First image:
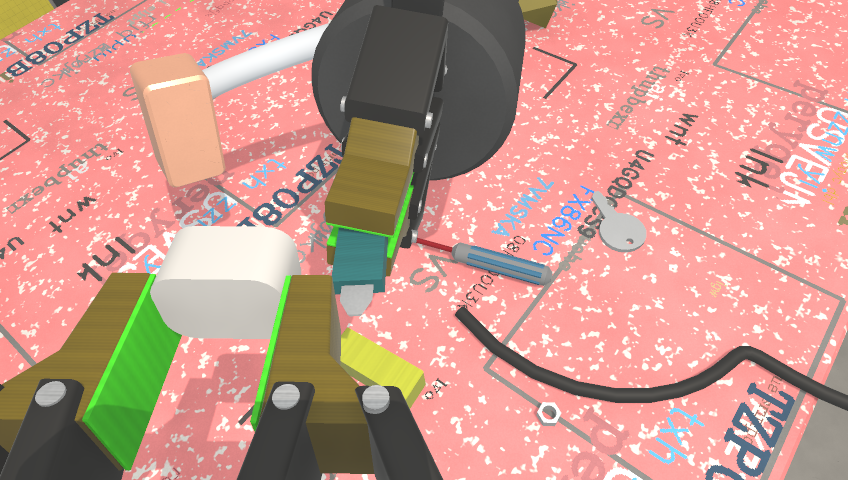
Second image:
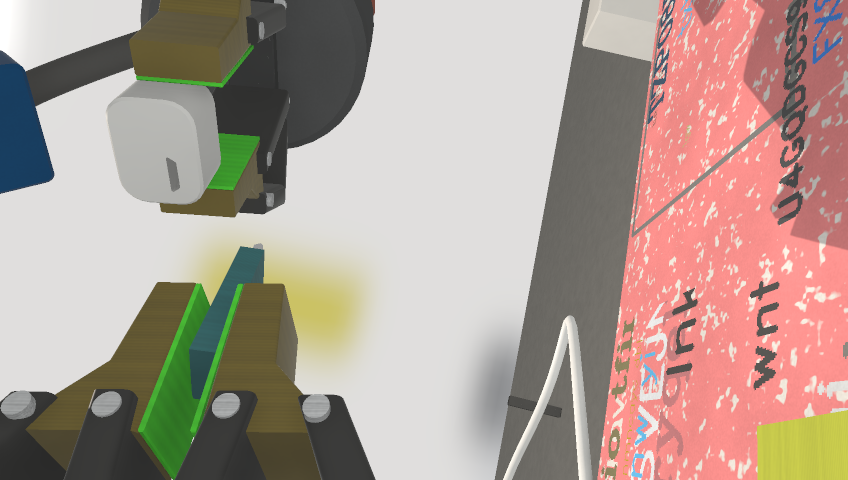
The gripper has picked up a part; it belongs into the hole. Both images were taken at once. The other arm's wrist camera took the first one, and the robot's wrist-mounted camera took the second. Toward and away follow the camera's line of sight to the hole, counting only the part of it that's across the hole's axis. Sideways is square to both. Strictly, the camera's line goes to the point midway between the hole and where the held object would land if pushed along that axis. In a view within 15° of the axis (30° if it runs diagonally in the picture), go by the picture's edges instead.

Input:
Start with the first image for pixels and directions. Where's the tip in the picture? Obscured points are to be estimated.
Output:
(355, 315)

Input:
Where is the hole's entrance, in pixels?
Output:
(265, 266)

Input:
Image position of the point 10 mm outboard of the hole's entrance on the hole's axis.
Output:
(273, 236)

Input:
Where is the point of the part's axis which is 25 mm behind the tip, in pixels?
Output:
(362, 245)

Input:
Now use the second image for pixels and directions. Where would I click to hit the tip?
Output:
(261, 249)

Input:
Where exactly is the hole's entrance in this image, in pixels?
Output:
(173, 175)

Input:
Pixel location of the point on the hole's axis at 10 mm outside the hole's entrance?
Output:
(158, 195)

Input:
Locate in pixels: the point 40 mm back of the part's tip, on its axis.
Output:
(212, 360)

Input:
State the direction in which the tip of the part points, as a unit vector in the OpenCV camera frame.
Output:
[0.01, -0.55, 0.83]

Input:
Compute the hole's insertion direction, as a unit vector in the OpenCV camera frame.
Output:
[-0.02, -0.57, 0.82]

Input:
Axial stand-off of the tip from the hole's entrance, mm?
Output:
1.2 mm

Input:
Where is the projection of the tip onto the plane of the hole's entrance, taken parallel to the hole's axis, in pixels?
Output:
(262, 246)

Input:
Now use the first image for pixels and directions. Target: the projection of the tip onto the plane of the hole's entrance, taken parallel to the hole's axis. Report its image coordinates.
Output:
(354, 319)

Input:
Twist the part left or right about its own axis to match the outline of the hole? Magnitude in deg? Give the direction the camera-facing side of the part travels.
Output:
right, 5°

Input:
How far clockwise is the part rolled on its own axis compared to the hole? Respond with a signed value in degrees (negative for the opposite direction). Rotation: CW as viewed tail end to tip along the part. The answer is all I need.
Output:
5

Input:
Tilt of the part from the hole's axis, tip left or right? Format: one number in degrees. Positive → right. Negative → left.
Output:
1

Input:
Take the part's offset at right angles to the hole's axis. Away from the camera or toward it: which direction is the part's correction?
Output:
Toward the camera.

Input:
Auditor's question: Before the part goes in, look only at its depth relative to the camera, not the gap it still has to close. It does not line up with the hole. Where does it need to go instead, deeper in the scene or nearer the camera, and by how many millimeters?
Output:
Nearer the camera, 14.4 mm

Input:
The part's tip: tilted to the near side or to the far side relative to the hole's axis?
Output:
far side

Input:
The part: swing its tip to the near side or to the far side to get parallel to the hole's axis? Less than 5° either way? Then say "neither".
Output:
neither
